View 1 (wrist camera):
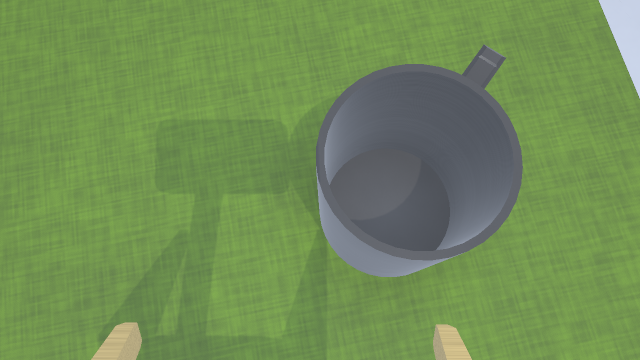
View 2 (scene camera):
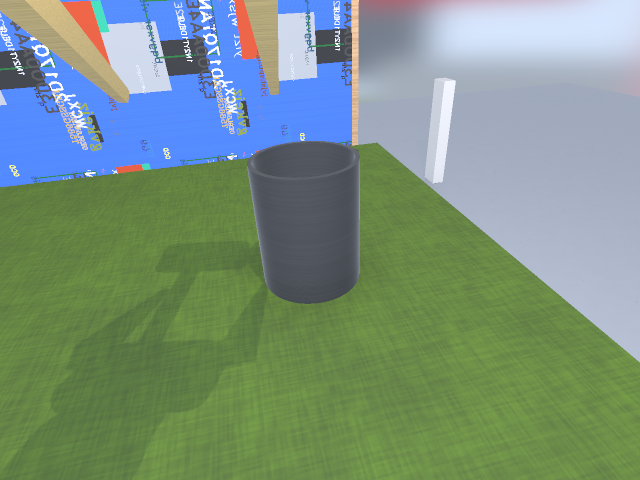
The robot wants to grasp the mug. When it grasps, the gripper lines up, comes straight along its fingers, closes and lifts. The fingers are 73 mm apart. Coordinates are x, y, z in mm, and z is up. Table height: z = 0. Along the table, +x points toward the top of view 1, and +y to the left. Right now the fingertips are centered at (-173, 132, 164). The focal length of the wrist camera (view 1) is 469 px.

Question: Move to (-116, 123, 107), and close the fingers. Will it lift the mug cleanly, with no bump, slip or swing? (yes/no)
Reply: no

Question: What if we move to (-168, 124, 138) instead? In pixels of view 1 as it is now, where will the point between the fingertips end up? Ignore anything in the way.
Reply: (317, 308)

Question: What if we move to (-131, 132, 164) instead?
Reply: (289, 167)
